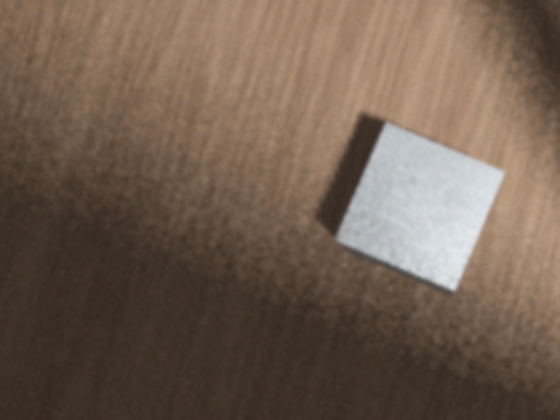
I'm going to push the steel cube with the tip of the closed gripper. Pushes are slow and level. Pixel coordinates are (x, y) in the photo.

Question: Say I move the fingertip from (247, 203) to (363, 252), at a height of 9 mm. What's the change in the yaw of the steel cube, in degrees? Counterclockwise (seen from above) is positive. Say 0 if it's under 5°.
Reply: 42
